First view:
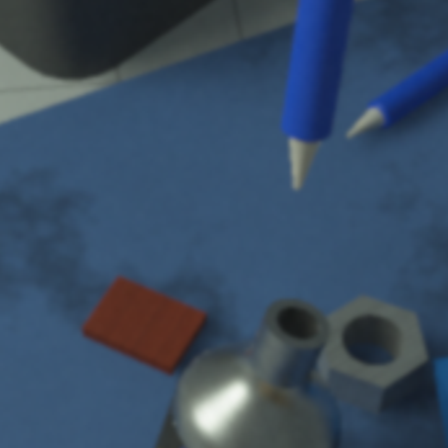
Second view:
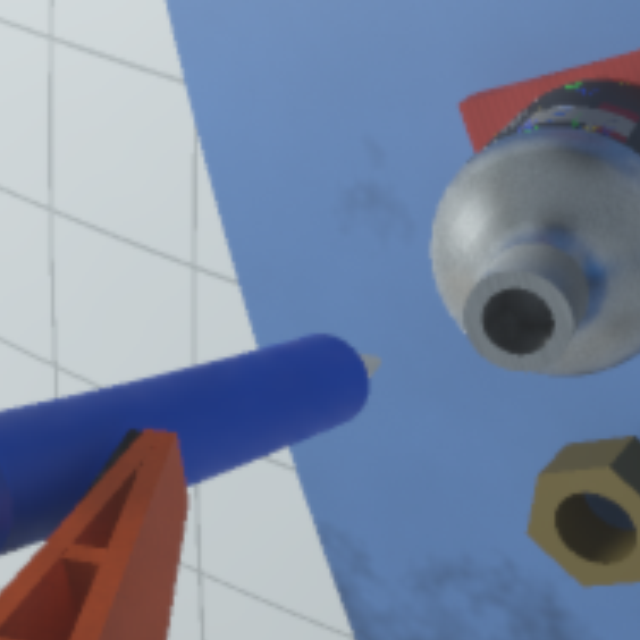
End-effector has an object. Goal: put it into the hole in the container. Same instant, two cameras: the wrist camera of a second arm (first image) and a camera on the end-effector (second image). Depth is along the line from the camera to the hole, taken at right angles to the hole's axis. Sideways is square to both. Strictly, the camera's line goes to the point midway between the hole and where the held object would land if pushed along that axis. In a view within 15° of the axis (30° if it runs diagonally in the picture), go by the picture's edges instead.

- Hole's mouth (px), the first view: [297, 323]
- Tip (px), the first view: [297, 187]
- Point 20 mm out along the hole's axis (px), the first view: [321, 269]
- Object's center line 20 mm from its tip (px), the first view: [309, 113]
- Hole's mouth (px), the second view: [517, 321]
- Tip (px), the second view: [375, 361]
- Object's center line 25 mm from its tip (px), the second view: [292, 391]
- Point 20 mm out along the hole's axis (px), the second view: [490, 365]
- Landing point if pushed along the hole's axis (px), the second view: [450, 274]
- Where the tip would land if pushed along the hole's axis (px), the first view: [252, 303]
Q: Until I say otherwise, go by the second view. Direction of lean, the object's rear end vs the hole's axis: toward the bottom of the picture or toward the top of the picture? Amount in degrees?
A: 11 deg up
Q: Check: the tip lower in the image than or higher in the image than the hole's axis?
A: Higher
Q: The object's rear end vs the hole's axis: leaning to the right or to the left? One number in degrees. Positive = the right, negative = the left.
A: -6
